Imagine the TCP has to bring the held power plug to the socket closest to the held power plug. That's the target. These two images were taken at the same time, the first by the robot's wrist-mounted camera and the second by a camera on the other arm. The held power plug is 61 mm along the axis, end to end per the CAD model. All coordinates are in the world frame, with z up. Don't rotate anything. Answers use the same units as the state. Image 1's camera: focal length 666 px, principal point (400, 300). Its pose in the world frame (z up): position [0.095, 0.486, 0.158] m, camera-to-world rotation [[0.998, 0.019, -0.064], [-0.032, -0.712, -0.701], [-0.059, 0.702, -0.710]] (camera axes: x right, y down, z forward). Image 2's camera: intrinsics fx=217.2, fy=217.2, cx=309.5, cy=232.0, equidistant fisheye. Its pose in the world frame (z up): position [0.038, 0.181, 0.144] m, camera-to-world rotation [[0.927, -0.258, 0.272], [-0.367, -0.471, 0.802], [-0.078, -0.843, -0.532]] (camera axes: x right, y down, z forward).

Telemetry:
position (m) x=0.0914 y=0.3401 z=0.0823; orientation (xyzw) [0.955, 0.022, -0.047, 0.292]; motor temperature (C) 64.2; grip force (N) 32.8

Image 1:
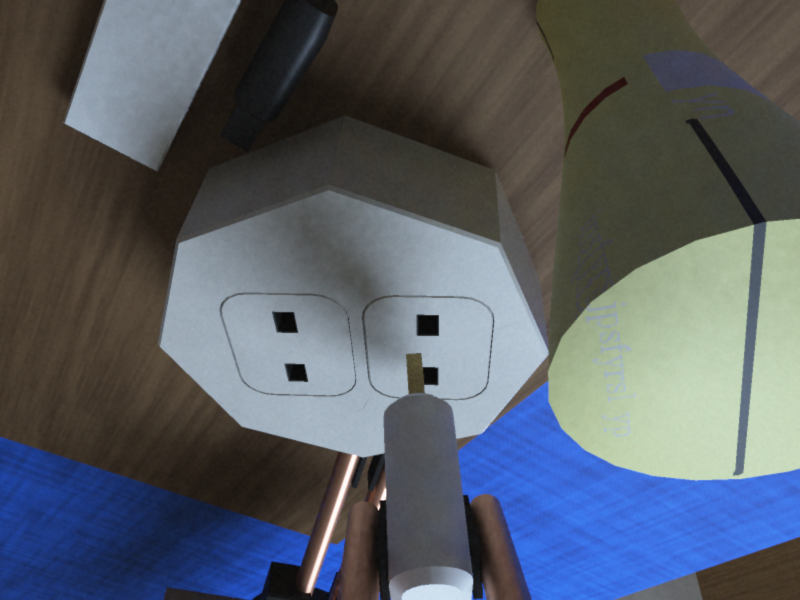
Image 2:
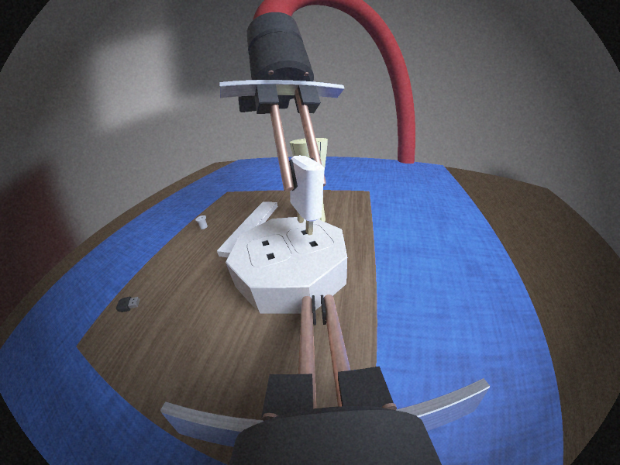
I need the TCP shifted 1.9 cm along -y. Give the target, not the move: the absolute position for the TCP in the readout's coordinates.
x=0.0914 y=0.3211 z=0.0823
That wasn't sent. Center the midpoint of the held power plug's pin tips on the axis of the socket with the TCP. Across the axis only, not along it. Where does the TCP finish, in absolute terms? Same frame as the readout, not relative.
x=0.0945 y=0.3399 z=0.0823
